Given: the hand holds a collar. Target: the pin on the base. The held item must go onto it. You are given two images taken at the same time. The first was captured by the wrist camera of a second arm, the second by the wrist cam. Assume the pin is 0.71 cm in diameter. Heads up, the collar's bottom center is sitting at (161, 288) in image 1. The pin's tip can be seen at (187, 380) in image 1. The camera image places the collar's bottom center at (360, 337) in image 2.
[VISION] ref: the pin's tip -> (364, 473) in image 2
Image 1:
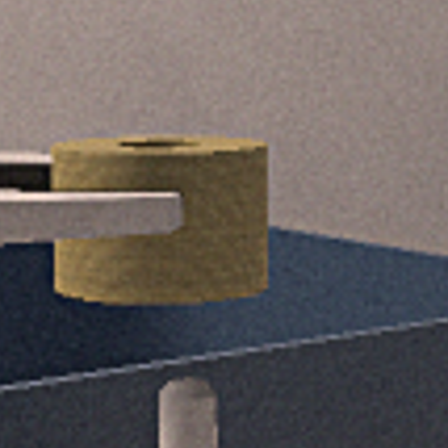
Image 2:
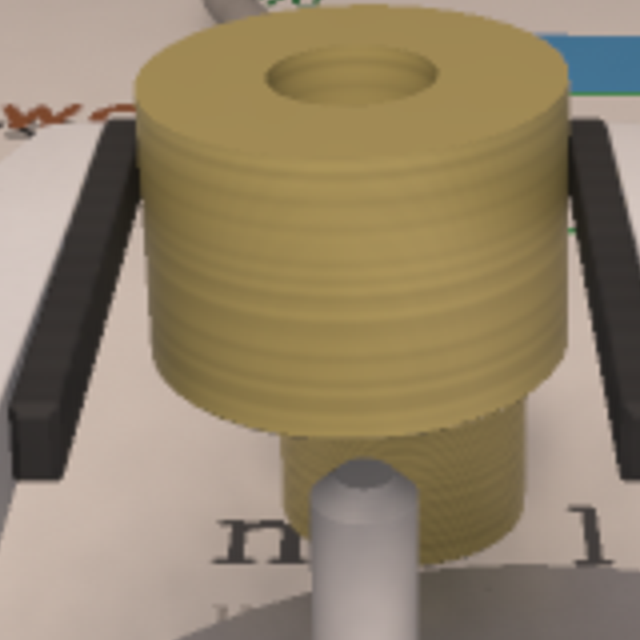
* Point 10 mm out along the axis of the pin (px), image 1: (185, 299)
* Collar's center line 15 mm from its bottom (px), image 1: (159, 163)
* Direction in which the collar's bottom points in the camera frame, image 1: [0.01, 0.97, 0.22]
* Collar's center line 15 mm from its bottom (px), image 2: (352, 110)
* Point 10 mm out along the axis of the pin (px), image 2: (363, 334)
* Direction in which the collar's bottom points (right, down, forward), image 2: [0.02, 0.95, 0.32]
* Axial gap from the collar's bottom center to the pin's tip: 11.3 mm
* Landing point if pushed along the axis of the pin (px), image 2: (361, 497)
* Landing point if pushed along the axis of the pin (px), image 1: (163, 380)
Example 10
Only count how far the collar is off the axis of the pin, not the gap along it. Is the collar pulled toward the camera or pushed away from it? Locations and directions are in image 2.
pulled
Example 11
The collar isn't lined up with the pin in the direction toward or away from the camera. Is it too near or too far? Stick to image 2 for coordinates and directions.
Too near
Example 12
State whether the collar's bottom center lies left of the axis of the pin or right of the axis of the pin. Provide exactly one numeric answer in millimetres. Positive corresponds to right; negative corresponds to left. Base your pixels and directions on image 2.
-0.2
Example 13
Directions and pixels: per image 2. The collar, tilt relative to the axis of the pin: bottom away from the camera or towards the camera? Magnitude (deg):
0°
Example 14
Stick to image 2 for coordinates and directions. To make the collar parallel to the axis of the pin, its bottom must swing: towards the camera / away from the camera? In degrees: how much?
0°
